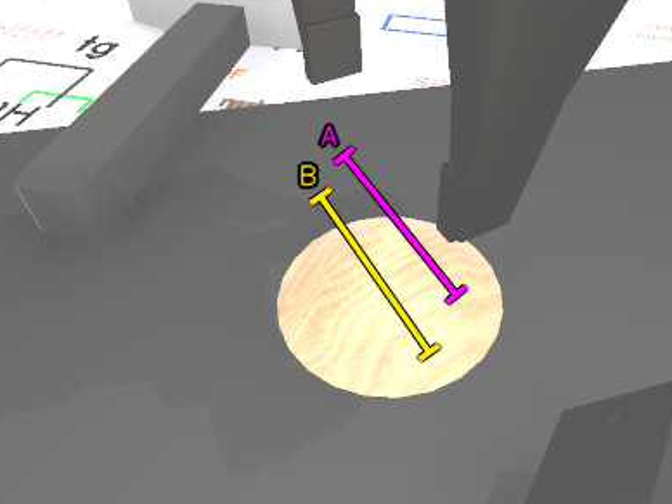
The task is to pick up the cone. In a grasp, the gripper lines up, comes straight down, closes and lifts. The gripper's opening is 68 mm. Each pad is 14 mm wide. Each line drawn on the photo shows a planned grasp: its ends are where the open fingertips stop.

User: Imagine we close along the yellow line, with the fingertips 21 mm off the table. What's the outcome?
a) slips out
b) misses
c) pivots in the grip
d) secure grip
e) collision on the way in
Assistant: a
